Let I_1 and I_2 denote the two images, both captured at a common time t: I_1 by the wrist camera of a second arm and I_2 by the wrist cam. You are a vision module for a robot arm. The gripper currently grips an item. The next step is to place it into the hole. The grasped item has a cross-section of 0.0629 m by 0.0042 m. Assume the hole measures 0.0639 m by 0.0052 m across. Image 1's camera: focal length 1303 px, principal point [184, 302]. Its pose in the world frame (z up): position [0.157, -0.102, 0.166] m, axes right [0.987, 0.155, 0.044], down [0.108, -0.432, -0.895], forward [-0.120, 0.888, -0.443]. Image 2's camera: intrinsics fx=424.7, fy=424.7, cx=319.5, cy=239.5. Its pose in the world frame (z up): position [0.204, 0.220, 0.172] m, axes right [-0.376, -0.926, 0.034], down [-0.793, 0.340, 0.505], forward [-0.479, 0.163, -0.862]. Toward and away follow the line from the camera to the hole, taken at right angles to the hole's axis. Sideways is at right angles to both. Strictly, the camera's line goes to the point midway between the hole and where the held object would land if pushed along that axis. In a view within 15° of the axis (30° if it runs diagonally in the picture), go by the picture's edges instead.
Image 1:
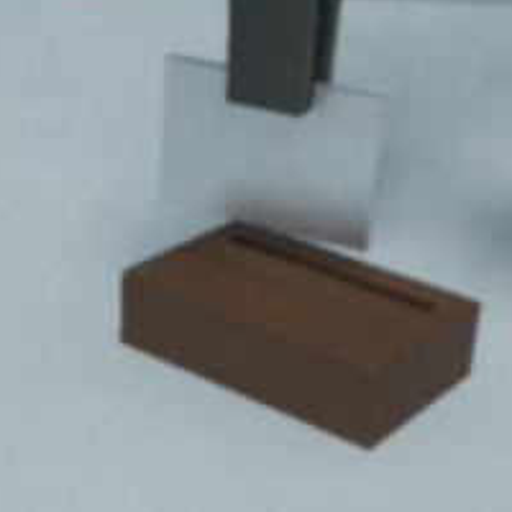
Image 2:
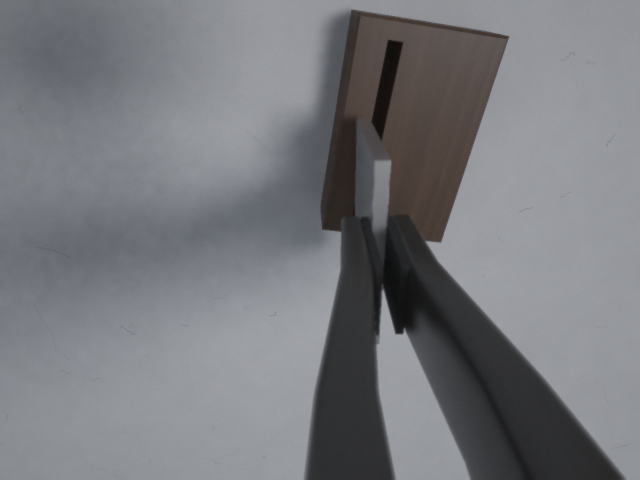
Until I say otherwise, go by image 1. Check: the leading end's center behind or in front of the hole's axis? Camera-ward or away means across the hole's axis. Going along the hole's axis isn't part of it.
behind
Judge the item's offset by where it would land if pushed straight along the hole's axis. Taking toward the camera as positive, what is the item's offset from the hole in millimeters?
-14 mm
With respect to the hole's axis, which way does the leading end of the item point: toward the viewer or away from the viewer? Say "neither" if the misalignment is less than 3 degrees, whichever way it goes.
neither
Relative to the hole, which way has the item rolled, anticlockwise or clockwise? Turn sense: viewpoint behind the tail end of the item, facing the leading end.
anticlockwise
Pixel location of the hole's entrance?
[328, 271]
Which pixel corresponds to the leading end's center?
[262, 223]
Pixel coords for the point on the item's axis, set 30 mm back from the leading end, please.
[270, 118]
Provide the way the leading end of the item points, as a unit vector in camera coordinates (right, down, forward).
[-0.04, 0.90, 0.44]
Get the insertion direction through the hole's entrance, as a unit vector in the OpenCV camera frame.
[-0.04, 0.90, 0.44]
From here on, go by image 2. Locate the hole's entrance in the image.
[375, 137]
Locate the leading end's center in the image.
[360, 202]
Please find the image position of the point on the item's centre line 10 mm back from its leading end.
[363, 215]
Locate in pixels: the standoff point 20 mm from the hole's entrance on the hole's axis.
[384, 156]
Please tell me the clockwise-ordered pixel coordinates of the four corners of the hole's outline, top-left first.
[387, 39], [403, 42], [365, 216], [352, 215]
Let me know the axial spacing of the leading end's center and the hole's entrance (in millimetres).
6 mm
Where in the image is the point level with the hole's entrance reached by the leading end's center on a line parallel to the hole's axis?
[358, 195]
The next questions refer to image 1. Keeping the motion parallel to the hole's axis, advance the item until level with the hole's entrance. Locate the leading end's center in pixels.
[260, 244]
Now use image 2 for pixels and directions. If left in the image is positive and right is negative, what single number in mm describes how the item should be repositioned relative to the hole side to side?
-13 mm
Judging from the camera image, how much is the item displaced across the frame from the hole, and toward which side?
13 mm toward the left
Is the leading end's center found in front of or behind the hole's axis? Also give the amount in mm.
behind, 19 mm
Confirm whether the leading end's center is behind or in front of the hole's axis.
behind
